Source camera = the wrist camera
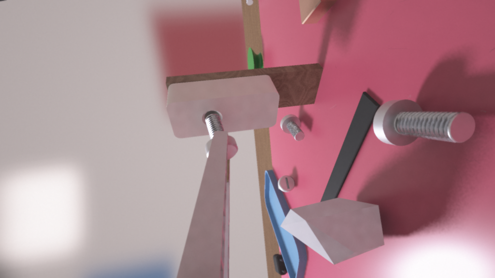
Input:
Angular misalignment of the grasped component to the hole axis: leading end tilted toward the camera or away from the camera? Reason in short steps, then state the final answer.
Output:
If it were straight, the grasped component would be seen about 39° from end-on
It's seen about 48° from end-on
Its back end leans 48 - 39 = 9° away from the camera, so its leading end points toward the camera
Answer: Toward

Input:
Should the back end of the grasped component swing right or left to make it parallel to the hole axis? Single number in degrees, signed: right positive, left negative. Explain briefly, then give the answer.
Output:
Leading end at (212, 118)
10 mm back along its center line: (215, 127)
If it were straight, that would be at (213, 126)
The difference has a component of 1.5 px right
At about 1.31 px/mm, that's 1.5 / 1.31 = 1.1 mm
Its back end leans asin(1.1 / 10) = 6° that way, so its leading end points left
Answer: -6

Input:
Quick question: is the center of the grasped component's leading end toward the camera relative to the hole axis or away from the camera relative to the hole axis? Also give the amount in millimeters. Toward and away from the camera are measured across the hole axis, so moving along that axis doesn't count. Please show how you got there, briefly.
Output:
Leading end at (212, 118), hole at (212, 118)
Gap along the axis ≈ 2.8 mm
Pushed straight in, it lands at (212, 116)
Its miss has a component of 1.8 px toward the camera
Scale that way ≈ 0.97 px/mm
Offset = 1.8 / 0.97 = 1.9 mm
Answer: Toward, 1.9 mm
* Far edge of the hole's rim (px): (213, 124)
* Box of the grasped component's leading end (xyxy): [205, 113, 219, 123]
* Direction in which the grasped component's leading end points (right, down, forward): [-0.29, -0.77, 0.57]
